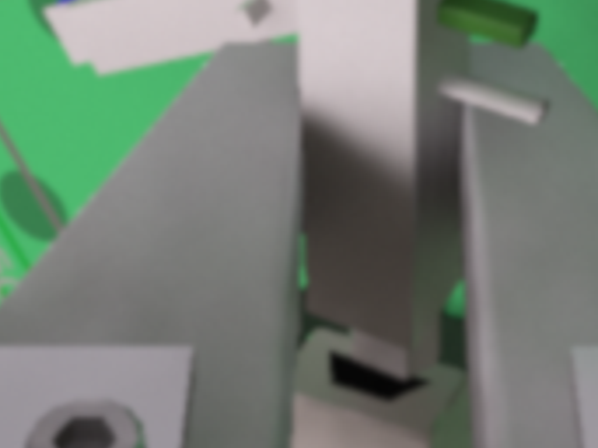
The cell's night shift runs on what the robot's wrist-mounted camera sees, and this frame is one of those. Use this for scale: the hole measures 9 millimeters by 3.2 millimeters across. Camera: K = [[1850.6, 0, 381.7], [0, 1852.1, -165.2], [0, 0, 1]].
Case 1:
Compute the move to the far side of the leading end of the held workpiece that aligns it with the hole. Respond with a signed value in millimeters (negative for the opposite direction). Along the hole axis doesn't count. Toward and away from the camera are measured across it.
-0.5
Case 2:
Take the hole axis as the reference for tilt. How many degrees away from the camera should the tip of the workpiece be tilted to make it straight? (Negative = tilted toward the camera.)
-3°
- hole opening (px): [369, 379]
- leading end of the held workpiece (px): [385, 358]
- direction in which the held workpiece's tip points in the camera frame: [0.00, 0.87, 0.50]
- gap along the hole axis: 1.3 mm
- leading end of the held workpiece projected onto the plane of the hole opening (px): [387, 371]
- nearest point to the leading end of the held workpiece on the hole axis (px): [368, 366]
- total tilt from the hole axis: 6 deg
